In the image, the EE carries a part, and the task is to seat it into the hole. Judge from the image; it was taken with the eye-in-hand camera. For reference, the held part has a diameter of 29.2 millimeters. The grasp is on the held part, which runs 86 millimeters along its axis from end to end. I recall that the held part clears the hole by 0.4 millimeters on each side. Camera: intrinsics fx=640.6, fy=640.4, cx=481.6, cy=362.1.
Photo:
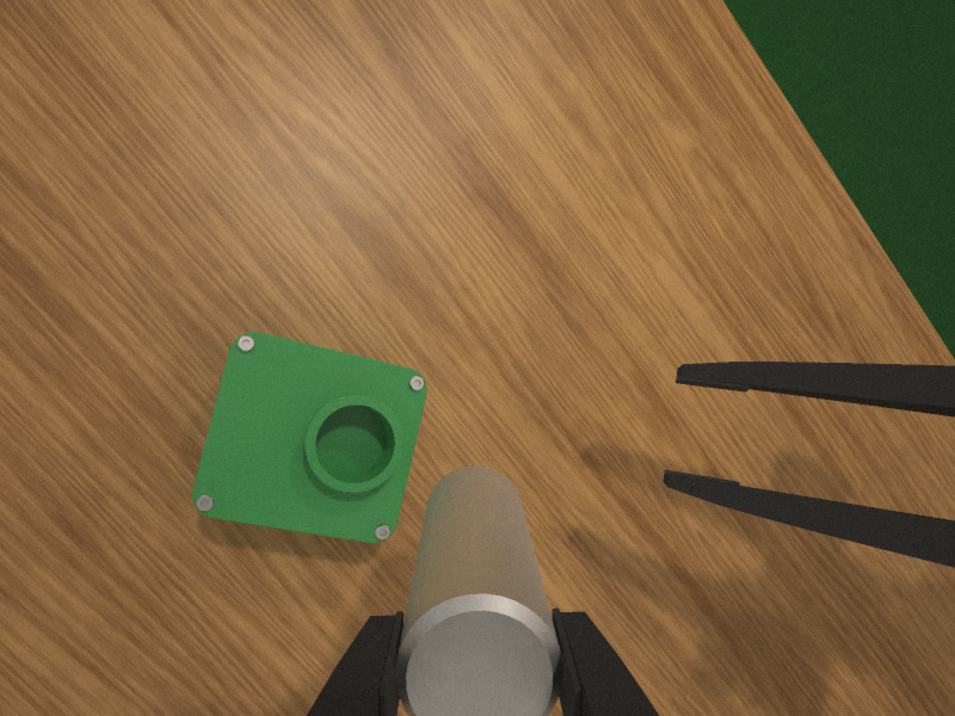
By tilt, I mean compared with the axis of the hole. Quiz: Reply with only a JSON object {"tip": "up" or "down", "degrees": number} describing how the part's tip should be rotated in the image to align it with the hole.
{"tip": "down", "degrees": 8}
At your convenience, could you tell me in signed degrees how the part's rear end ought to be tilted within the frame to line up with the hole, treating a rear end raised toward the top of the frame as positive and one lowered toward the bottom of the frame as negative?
+8°
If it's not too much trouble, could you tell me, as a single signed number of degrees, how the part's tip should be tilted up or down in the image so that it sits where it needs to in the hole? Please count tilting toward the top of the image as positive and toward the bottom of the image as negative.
-8°
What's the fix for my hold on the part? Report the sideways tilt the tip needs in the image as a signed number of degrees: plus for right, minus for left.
-16°
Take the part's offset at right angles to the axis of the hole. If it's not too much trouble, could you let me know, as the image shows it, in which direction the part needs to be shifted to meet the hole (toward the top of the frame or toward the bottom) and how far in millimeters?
Toward the top of the frame, 15.5 mm
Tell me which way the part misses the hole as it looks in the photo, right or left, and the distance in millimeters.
Right, 29.4 millimeters
